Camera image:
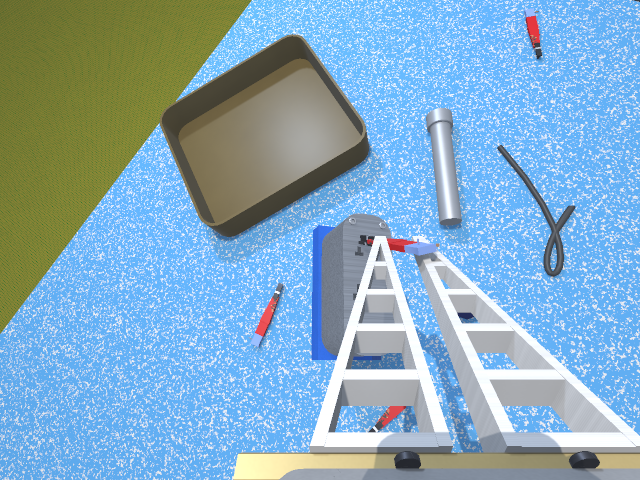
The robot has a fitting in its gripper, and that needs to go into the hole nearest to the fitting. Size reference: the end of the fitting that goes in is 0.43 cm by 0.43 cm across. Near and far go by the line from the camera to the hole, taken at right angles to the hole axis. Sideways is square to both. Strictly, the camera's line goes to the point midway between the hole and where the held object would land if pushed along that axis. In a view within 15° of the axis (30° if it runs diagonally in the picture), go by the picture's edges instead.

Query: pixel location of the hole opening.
[359, 251]

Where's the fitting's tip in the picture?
[361, 239]

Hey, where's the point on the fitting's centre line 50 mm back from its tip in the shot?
[417, 248]

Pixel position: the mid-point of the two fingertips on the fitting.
[398, 240]

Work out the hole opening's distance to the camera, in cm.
19.3 cm

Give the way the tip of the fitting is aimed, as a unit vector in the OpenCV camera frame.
[-0.33, -0.07, 0.94]

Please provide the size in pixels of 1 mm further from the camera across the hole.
1.7

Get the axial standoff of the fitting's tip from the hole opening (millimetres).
2.5 mm

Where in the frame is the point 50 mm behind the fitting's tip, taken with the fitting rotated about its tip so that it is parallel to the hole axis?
[418, 203]

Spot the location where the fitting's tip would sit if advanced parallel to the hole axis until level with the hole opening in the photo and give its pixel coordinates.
[359, 240]

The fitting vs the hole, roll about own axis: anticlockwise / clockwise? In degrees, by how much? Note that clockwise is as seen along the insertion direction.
Can't tell exactly from this view: somewhere between 0° and 33° anticlockwise. I'd look again from closer, or from another side.

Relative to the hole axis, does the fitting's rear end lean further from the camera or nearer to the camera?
Nearer

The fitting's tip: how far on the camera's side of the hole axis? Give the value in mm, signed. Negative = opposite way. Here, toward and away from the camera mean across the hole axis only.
-3.6

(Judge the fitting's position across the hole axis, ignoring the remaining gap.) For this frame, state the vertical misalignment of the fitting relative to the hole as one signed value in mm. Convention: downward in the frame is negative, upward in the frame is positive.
+4.7 mm

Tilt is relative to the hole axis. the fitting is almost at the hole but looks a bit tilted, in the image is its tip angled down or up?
its tip is angled up.
